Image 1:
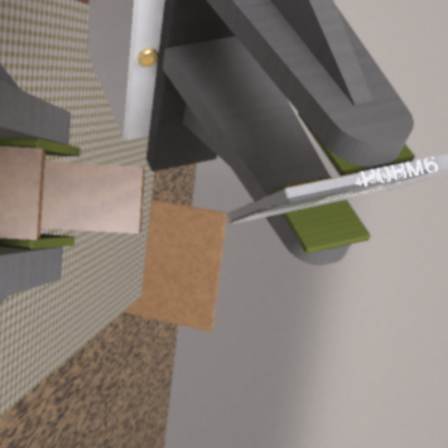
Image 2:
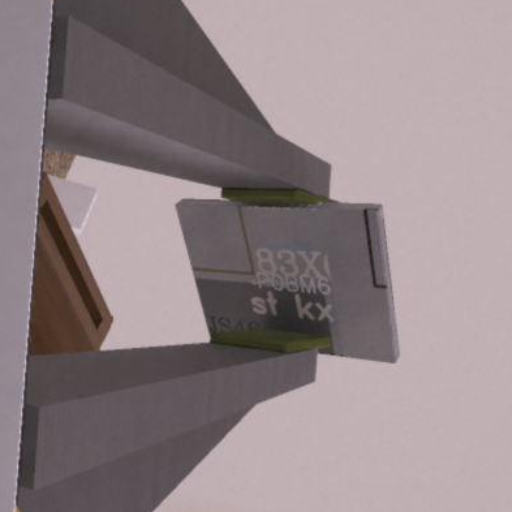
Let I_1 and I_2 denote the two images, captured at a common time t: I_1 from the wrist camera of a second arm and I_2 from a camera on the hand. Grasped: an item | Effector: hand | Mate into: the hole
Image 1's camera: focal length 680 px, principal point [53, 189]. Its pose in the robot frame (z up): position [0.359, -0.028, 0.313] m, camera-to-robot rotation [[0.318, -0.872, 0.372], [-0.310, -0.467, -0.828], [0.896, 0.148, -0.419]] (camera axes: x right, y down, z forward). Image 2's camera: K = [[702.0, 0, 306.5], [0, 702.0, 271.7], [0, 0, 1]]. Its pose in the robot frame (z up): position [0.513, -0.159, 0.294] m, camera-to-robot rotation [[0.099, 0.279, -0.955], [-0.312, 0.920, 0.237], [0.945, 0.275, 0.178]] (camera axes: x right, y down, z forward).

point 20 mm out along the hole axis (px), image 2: [190, 263]
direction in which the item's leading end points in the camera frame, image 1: [-0.97, 0.19, -0.13]
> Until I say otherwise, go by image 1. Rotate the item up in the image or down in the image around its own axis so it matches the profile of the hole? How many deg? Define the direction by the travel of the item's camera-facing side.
down, 10°
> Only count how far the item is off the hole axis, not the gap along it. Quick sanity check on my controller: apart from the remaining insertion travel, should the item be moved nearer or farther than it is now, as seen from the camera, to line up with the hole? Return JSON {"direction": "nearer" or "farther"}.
{"direction": "farther"}
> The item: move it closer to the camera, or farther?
Farther
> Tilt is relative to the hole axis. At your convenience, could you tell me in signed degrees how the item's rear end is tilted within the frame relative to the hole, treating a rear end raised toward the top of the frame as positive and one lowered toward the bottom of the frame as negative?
+15°
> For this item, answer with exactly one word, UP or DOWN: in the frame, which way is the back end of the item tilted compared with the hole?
UP
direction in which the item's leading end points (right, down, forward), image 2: [-0.90, -0.07, 0.44]
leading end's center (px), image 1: [253, 208]
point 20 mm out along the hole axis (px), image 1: [247, 206]
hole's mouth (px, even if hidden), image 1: [124, 199]
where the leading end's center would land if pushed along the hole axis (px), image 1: [126, 200]
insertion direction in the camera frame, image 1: [-1.00, -0.06, -0.07]
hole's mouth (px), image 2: [73, 268]
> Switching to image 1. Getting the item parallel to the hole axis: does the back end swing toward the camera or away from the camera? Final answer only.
toward
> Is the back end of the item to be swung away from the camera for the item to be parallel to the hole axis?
no
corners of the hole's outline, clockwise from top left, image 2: [47, 199], [103, 319], [96, 330], [38, 210]
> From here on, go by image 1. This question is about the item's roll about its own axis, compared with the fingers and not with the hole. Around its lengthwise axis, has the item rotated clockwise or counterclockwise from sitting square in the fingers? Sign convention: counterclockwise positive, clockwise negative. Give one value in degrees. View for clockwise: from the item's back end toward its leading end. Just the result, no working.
30
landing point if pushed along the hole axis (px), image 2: [78, 277]
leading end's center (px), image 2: [196, 272]
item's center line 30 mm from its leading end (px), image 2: [376, 286]
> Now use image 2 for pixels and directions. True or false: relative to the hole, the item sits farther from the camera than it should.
True
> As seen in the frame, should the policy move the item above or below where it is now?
Above
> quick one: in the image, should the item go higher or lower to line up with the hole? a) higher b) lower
a
